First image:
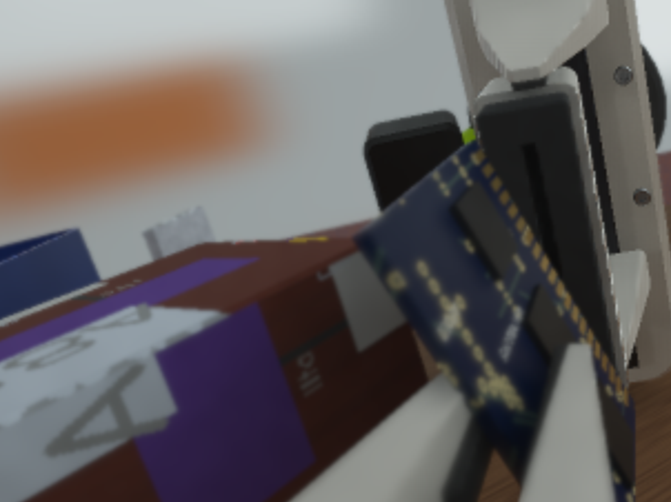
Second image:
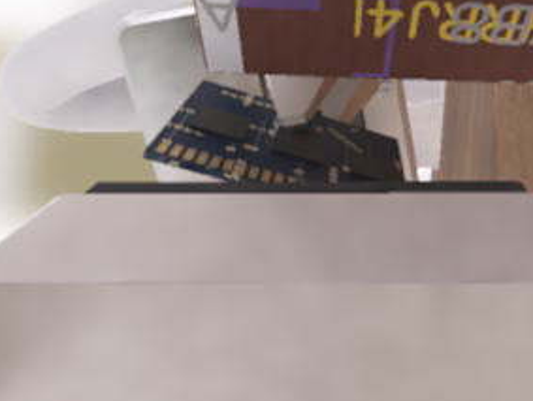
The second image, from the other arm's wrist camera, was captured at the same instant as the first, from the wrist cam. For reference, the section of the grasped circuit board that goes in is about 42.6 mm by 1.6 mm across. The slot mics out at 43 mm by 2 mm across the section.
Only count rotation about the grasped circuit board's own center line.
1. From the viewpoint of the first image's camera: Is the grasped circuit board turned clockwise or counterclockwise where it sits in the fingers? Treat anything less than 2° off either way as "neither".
counterclockwise
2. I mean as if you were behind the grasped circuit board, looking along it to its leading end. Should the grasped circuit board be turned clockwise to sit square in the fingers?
yes
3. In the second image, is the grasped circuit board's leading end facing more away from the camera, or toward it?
toward
